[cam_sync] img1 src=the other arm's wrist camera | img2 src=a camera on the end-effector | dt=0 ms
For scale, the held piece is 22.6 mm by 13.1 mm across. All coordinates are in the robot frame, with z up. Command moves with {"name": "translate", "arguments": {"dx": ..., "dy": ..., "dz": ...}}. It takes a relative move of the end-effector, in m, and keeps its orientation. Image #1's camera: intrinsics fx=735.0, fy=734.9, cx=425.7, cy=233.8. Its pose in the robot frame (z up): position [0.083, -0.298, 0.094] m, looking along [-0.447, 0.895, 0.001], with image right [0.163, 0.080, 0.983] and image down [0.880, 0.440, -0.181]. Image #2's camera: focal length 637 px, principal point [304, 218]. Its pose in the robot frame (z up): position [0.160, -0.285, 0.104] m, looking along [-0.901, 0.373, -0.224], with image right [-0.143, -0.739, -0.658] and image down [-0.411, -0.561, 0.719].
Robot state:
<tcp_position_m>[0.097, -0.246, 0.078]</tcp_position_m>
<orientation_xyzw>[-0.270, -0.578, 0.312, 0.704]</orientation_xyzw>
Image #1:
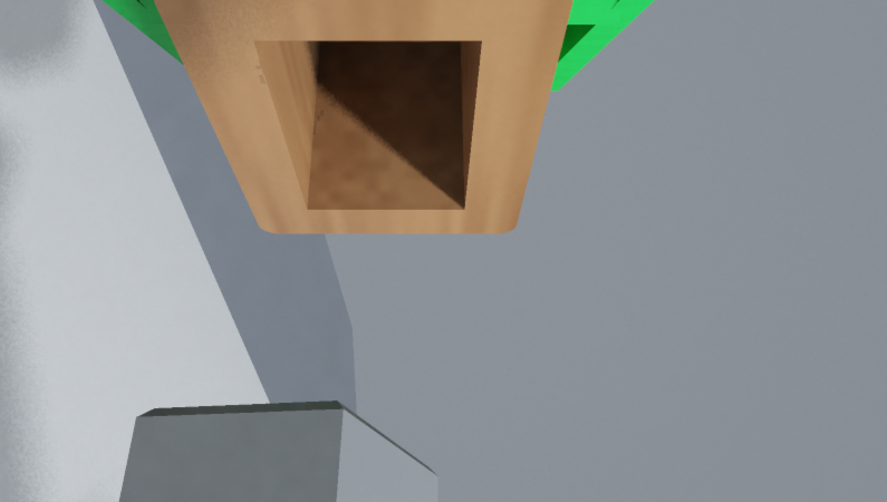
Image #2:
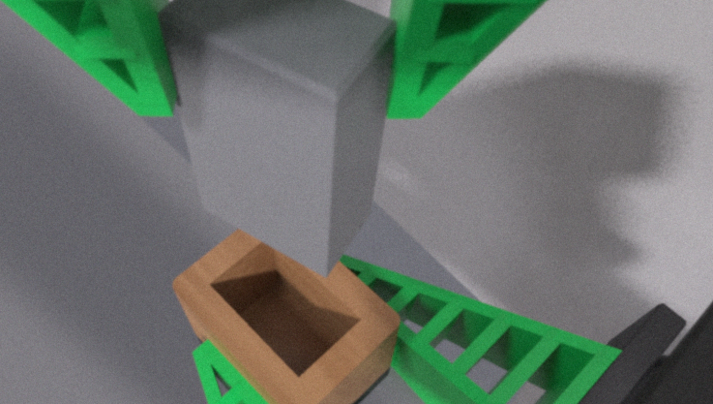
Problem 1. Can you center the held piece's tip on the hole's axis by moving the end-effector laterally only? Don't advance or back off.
{"name": "translate", "arguments": {"dx": 0.001, "dy": -0.001, "dz": 0.004}}
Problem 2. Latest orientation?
[-0.270, -0.578, 0.312, 0.704]
